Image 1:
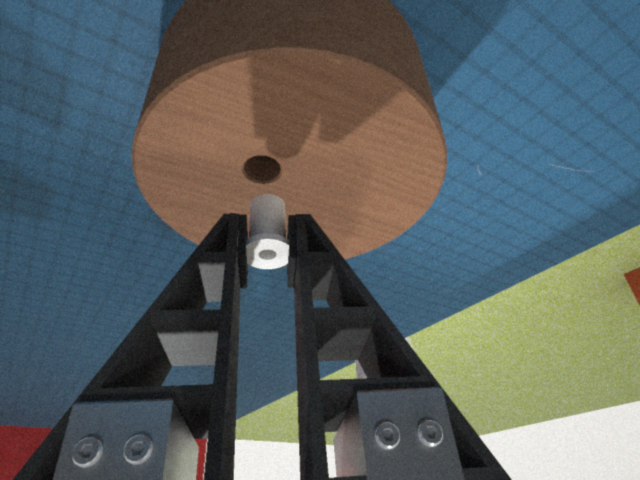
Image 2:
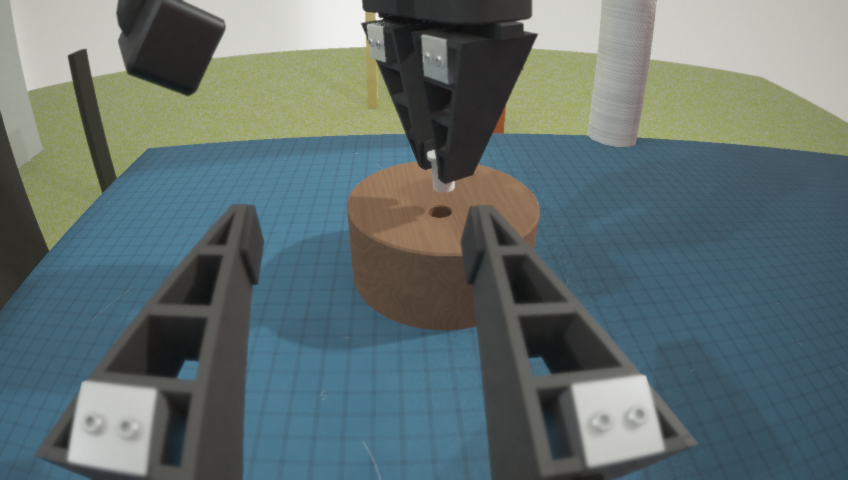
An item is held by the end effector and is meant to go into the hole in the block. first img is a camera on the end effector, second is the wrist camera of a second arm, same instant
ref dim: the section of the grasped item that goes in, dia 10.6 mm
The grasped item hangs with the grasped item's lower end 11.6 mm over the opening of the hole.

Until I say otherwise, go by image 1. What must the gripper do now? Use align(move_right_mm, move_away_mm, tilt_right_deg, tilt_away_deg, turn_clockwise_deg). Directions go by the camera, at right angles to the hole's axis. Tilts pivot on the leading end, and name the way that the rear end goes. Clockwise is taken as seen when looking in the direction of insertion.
align(-2.1, -3.3, -1, 4, 0)
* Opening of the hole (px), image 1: x=262, y=170
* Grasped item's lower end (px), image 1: x=267, y=205
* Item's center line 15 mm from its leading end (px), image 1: x=267, y=245
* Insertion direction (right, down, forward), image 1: [-0.04, -0.83, 0.56]
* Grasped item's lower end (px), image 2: x=443, y=187
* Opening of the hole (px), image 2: x=439, y=211
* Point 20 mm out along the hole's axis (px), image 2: x=440, y=175
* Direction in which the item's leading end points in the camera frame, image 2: [0.06, 0.83, 0.55]
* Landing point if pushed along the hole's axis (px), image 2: x=442, y=207
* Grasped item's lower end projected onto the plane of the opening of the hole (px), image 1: x=268, y=177
